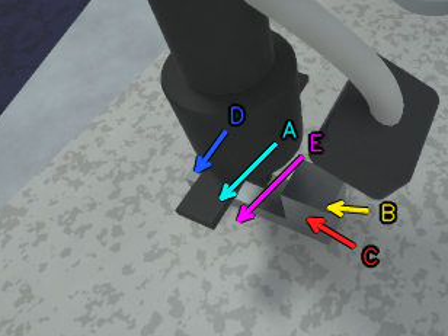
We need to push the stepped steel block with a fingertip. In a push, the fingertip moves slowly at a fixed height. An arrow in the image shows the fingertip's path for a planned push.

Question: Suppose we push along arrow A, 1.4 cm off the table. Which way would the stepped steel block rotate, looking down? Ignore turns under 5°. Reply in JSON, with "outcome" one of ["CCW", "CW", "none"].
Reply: {"outcome": "CCW"}
